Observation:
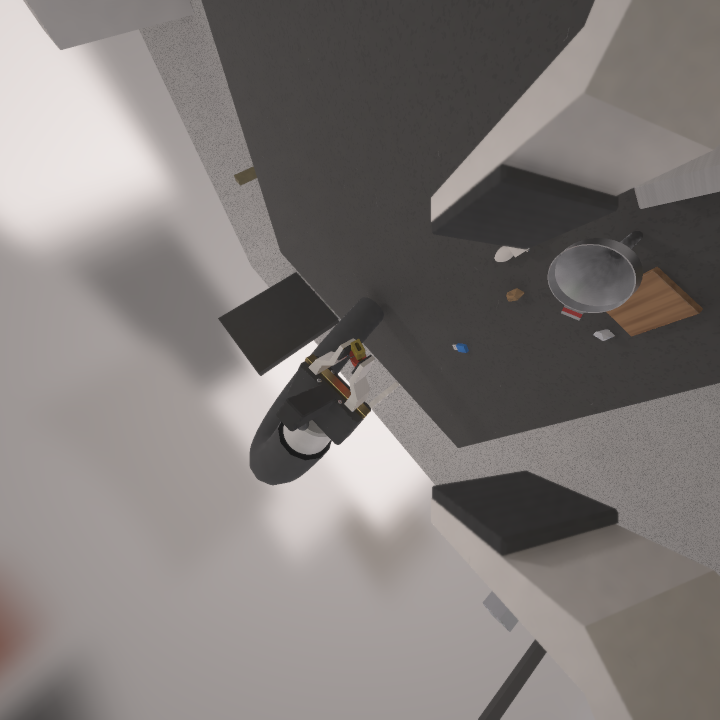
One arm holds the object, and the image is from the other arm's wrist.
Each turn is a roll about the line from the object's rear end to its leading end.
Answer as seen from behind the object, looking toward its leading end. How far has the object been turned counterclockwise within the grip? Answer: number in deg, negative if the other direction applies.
18
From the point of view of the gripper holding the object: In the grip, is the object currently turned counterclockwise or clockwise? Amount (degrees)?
18° counterclockwise
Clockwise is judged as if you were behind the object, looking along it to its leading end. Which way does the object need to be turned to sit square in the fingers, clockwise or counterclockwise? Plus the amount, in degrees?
18° clockwise
